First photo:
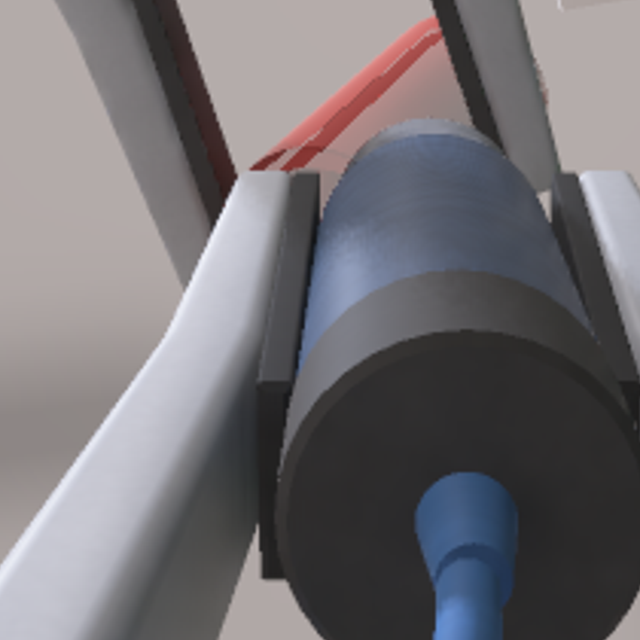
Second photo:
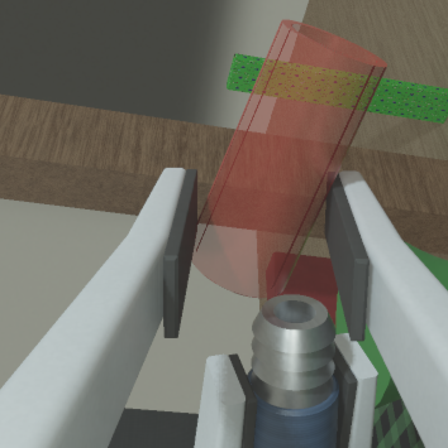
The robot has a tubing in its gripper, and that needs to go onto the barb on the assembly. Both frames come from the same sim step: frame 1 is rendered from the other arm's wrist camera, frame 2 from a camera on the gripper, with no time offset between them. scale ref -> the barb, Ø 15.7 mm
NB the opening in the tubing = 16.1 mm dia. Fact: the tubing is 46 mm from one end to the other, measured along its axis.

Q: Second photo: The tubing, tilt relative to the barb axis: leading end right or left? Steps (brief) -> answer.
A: Leading end at (236, 265)
30 mm back along its center line: (298, 123)
If it were straight, that would be at (239, 110)
The difference has a component of 59.9 px right
At about 5.62 px/mm, that's 59.9 / 5.62 = 10.7 mm
Its rear end leans asin(10.7 / 30) = 21° that way, so its leading end points left
So: left
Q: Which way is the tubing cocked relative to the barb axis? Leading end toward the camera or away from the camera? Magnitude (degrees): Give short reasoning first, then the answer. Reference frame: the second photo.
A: If it were straight, the tubing would be seen about 63° from end-on
It's seen about 62° from end-on
Its rear end leans 63 - 62 = 1° toward the camera, so its leading end points away from the camera
So: 1° away
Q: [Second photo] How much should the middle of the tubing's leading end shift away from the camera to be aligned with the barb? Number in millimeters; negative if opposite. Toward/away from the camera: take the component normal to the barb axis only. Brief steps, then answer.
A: The second photo: leading end at (236, 265), barb at (294, 311)
The first photo: leading end at (320, 252), barb at (428, 201)
Let g be the gap along the axis, d the offset away from the second photo's camera, and s the offset to the right in the second photo
s ≈ -11.1 mm
In the second photo it looks 7.6 mm out along the axis: 0.86 g + 0.51 d + 0.02 s = 7.6
In the first photo it looks -3.3 mm out along the axis: 0.24 g - 0.94 d + 0.23 s = -3.3
Solving: g = 7.5 mm, d = 2.7 mm
So: -2.7
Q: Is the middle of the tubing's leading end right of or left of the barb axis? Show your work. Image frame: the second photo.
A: Leading end at (236, 265), barb at (294, 311)
Gap along the axis ≈ 7.5 mm
Pushed straight on, it lands at (235, 301)
Its miss has a component of 59.2 px left
Scale that way ≈ 5.35 px/mm
Offset = 59.2 / 5.35 = 11.1 mm
So: left
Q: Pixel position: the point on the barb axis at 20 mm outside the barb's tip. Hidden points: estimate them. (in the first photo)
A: (422, 152)
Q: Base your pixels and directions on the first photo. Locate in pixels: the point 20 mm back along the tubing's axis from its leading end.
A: (391, 174)
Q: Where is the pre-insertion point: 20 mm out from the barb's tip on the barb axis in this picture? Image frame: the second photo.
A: (298, 210)
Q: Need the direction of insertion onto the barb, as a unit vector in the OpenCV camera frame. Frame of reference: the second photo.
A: [-0.02, 0.98, 0.20]
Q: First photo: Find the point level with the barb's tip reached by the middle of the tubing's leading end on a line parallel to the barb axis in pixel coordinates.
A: (317, 276)
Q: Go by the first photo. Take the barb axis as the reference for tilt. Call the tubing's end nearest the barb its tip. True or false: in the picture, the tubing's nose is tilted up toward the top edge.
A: False
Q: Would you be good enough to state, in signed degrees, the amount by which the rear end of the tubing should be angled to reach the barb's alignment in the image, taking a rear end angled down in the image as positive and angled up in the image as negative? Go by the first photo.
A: +8°
